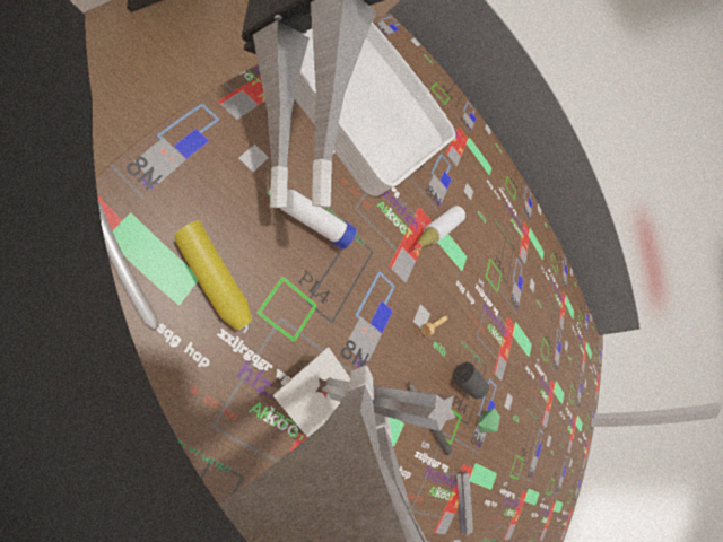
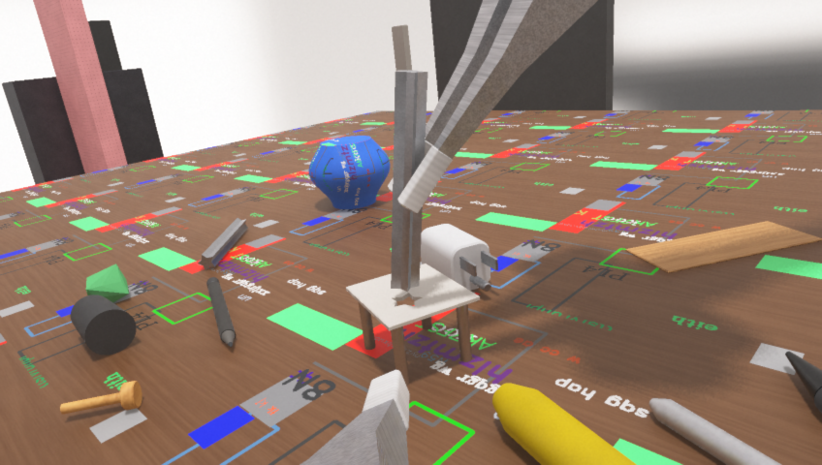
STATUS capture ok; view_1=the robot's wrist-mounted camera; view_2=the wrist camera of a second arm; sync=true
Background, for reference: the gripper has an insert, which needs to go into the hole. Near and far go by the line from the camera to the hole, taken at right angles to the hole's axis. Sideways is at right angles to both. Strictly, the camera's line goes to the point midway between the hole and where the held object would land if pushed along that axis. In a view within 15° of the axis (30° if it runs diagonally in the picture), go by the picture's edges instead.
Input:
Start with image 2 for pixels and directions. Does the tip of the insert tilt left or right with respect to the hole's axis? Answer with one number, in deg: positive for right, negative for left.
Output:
-7.6
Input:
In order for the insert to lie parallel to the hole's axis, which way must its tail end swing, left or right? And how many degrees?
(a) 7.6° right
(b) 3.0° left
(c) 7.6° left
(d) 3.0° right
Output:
c
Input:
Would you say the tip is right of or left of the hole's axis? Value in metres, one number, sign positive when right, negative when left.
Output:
-0.0002
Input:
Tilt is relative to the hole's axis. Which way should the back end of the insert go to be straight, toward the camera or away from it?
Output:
Away from the camera, by 2.4°.
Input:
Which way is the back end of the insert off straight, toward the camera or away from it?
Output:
Toward the camera, by 2.4°.
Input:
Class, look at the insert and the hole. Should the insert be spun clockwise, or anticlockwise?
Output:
anticlockwise
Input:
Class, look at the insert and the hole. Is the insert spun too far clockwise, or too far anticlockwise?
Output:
clockwise
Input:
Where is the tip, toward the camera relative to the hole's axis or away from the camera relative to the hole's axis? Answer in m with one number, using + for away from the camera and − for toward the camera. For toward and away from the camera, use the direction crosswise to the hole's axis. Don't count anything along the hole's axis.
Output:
-0.0003
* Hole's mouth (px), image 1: x=325, y=386
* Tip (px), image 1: x=332, y=387
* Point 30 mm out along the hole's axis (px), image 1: x=357, y=393
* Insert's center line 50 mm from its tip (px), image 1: x=383, y=399
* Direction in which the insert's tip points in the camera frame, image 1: [-0.48, 0.23, 0.85]
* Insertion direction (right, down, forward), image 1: [-0.59, 0.20, 0.78]
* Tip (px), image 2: x=403, y=285
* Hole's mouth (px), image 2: x=406, y=300
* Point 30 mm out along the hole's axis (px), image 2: x=398, y=231
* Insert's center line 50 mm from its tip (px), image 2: x=407, y=164
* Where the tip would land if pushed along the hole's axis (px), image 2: x=405, y=300
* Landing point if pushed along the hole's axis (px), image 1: x=325, y=386
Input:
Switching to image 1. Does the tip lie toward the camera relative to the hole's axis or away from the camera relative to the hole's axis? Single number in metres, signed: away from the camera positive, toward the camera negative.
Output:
0.0000
